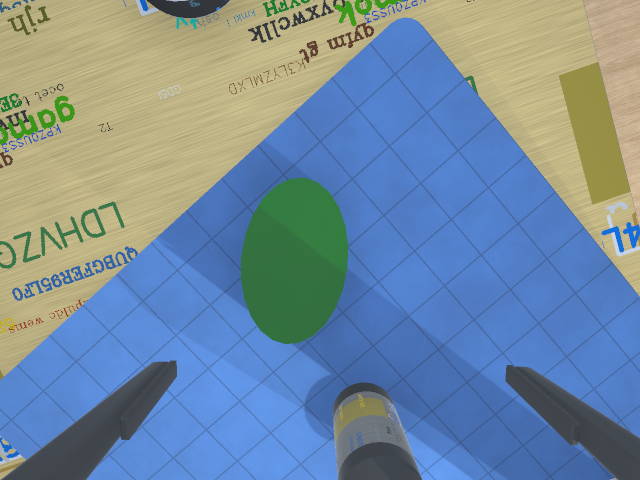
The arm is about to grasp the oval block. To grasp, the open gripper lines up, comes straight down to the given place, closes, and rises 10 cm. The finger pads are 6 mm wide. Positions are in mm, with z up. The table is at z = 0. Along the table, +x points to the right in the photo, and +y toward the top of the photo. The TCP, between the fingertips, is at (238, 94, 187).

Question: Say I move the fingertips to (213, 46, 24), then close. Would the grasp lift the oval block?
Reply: No.

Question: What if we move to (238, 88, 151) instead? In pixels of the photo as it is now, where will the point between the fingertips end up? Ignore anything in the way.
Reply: (336, 347)

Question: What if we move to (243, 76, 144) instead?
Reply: (346, 366)

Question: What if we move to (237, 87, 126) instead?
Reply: (330, 328)

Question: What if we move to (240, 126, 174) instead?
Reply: (343, 266)

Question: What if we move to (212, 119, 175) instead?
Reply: (264, 288)

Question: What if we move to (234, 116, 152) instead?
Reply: (324, 281)

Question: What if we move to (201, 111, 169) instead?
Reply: (235, 306)

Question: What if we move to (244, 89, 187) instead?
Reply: (359, 385)
